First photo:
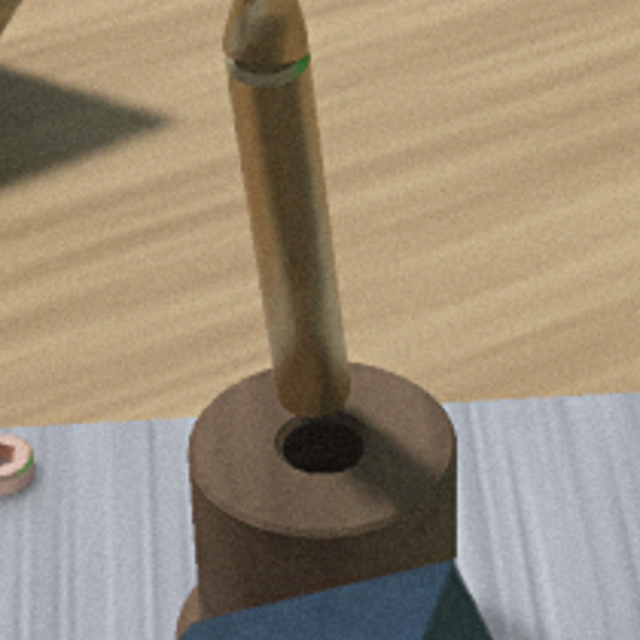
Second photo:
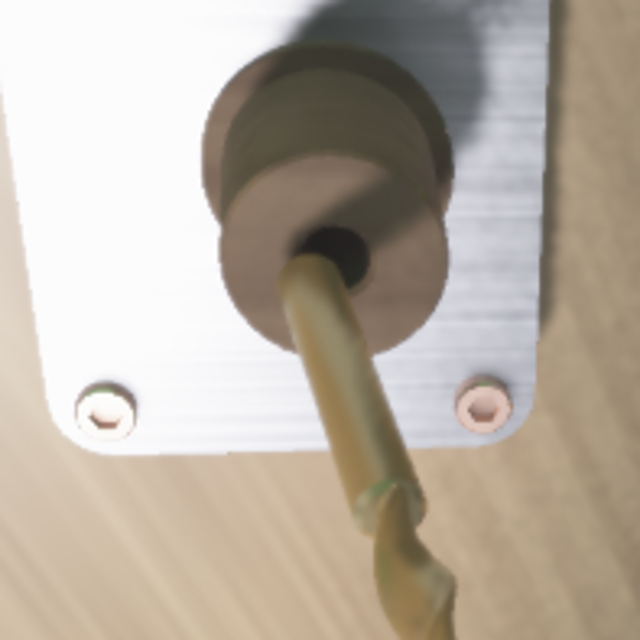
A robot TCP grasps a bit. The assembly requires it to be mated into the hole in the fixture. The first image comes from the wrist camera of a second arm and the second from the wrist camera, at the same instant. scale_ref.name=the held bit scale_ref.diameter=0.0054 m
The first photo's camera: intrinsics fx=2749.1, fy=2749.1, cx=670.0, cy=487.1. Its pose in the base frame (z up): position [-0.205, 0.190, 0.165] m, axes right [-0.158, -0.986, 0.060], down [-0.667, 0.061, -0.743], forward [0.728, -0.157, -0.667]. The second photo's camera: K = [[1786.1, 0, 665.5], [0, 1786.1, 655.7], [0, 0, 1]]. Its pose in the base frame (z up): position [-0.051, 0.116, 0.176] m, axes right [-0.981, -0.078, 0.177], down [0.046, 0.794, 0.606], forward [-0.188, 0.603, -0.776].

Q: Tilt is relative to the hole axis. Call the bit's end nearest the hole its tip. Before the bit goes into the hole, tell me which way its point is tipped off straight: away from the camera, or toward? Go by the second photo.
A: Toward

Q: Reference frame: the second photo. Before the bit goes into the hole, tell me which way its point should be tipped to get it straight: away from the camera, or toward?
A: Away

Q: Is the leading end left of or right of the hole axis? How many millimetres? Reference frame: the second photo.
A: Left, 2 mm

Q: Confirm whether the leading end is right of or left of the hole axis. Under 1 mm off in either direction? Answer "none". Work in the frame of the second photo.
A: Left

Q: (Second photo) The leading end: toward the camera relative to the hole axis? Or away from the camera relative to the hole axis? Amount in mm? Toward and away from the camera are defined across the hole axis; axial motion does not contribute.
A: 0 mm

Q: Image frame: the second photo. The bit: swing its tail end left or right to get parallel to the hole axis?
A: Left

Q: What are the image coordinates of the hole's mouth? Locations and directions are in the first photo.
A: (323, 441)

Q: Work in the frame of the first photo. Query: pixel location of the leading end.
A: (314, 394)

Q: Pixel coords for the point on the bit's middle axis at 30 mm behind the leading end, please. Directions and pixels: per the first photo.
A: (271, 87)

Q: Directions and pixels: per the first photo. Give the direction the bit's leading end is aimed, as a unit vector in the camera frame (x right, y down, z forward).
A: [-0.01, 0.63, 0.78]

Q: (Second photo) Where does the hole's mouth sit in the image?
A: (335, 261)

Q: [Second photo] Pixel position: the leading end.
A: (308, 280)

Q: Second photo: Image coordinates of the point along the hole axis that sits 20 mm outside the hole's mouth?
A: (344, 376)

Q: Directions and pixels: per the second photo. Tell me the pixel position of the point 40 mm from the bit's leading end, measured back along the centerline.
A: (413, 575)

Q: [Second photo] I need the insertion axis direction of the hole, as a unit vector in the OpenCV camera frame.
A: [-0.18, -0.61, 0.78]

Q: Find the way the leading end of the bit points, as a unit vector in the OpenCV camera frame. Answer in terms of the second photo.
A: [-0.32, -0.65, 0.69]

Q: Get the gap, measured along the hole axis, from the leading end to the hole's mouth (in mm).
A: 3 mm

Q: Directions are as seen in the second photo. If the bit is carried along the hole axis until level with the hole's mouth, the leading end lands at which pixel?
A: (307, 266)

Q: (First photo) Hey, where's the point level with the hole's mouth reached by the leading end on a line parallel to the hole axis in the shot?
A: (315, 421)
